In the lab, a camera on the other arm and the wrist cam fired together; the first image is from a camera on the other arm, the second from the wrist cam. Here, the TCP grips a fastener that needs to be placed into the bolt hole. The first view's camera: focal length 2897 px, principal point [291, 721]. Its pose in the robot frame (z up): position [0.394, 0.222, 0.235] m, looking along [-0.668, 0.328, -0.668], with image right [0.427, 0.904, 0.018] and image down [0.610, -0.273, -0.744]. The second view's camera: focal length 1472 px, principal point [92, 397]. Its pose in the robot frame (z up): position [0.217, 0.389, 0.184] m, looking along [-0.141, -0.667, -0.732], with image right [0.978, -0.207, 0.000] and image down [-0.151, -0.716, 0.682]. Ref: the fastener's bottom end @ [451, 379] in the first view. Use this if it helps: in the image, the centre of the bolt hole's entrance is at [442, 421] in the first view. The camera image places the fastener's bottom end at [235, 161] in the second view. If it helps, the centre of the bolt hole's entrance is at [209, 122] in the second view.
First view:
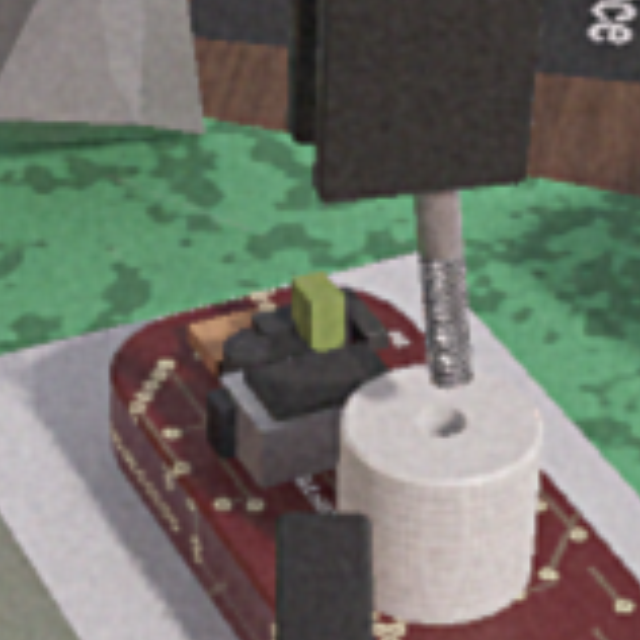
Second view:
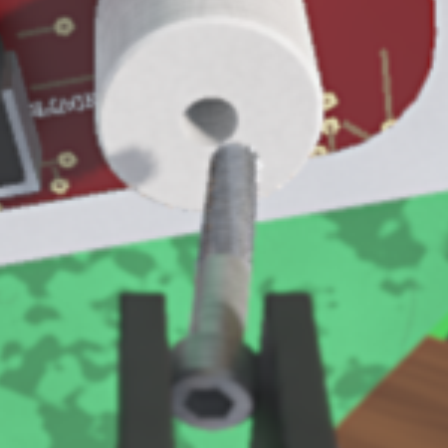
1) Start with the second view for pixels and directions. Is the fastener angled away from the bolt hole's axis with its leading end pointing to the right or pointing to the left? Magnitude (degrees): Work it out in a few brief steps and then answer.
Leading end at [235, 161]
20 mm back along its center line: [214, 351]
If it were straight, that would be at [256, 332]
The difference has a component of 44.1 px to the left
At about 15.15 px/mm, that's 44.1 / 15.15 = 2.9 mm
Its tail end leans asin(2.9 / 20) = 8° that way, so its leading end points to the right
=> right, 8°
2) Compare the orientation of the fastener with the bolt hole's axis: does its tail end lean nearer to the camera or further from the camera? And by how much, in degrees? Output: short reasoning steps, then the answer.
If it were straight, the fastener would be seen about 34° from end-on
It's seen about 39° from end-on
Its tail end leans 39 - 34 = 5° further from the camera, so its leading end points nearer to the camera
=> further, 5°
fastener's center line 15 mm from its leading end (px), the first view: [438, 221]
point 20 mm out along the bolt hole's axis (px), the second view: [226, 280]
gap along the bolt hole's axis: 5.6 mm
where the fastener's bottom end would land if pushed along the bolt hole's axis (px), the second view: [230, 121]
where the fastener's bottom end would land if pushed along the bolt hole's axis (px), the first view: [447, 431]
